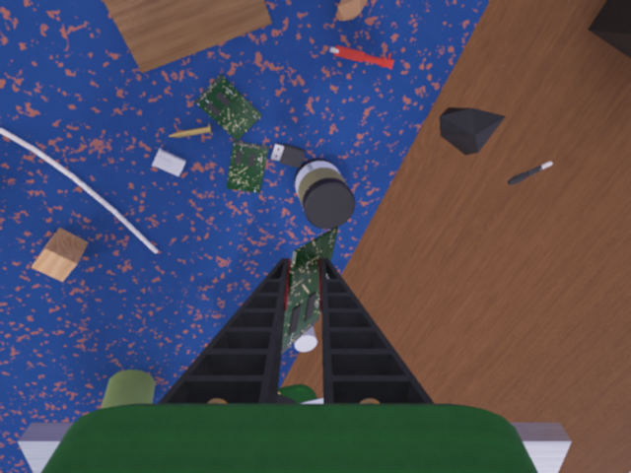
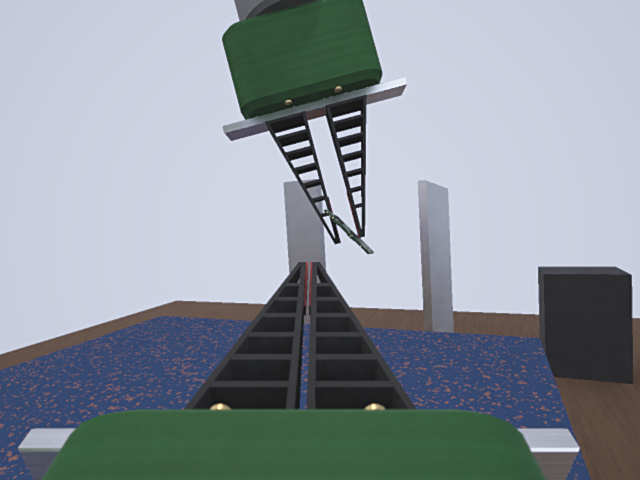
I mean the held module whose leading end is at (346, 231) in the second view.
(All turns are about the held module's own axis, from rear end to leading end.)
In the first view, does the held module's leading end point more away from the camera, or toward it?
away
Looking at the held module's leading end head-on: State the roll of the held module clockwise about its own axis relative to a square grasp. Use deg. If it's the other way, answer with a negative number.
-30
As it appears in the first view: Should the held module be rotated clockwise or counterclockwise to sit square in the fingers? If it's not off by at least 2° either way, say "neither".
counterclockwise
